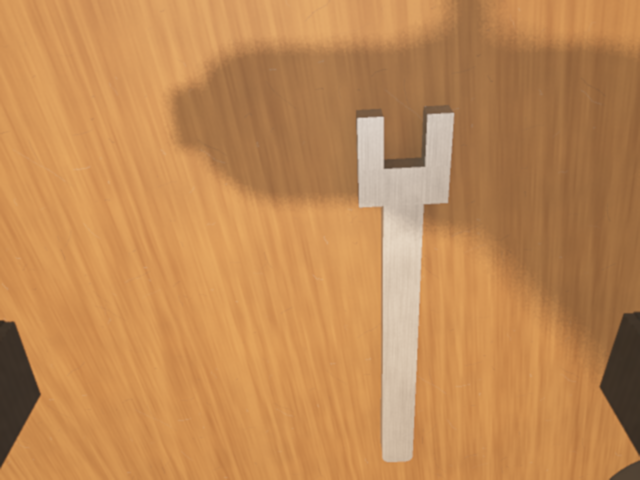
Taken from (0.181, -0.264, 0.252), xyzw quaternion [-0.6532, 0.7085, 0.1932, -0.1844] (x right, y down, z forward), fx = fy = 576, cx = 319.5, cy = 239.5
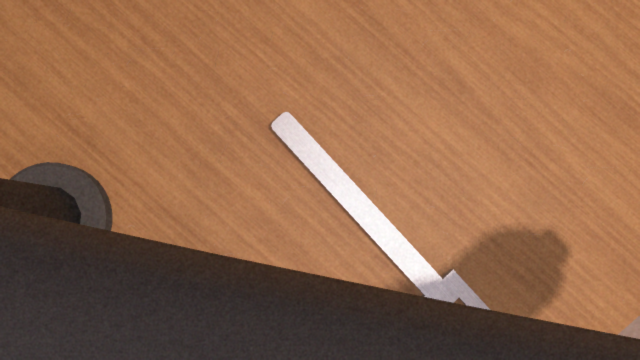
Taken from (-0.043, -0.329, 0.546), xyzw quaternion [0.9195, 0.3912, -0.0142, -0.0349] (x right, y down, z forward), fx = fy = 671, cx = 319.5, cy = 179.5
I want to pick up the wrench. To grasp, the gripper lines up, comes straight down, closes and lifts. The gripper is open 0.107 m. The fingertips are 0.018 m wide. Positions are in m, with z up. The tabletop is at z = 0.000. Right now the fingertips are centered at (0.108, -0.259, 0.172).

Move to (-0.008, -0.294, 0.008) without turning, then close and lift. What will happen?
It's held firmly, and lifts cleanly.

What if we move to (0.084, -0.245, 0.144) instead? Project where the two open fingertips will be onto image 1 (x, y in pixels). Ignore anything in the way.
(55, 360) and (486, 354)

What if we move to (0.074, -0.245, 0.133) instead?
(84, 357) and (475, 351)

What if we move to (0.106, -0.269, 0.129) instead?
(144, 244) and (574, 238)
